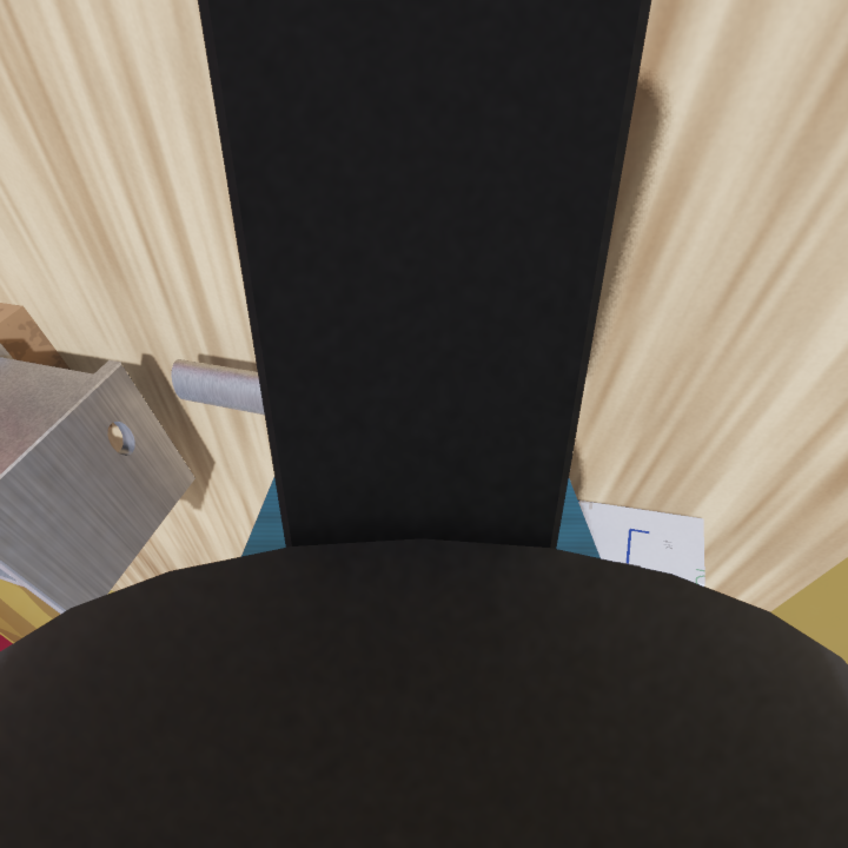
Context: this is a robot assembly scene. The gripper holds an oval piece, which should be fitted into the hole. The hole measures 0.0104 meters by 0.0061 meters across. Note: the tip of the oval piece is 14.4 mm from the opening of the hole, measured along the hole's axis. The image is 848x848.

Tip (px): (180, 379)
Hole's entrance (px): (121, 438)
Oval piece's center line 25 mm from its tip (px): (273, 396)
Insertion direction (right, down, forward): [-0.94, -0.17, 0.28]
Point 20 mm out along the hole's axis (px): (189, 453)
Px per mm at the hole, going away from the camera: 3.3
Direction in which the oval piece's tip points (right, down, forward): [-0.95, -0.17, 0.28]
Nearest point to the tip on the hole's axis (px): (170, 449)
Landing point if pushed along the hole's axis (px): (131, 370)
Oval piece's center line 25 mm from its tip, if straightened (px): (273, 395)
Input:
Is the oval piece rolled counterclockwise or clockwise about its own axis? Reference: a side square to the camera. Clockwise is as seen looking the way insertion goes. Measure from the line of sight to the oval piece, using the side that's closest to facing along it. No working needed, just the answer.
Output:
Counterclockwise
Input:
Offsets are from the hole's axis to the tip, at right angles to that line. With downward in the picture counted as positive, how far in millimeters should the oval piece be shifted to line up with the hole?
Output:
+16.4 mm
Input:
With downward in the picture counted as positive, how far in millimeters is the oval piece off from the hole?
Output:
-16.4 mm
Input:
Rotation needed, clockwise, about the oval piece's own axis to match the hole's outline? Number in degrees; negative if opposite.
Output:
-17.2
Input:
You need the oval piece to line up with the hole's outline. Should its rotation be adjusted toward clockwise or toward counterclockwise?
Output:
It should be adjusted toward counterclockwise.
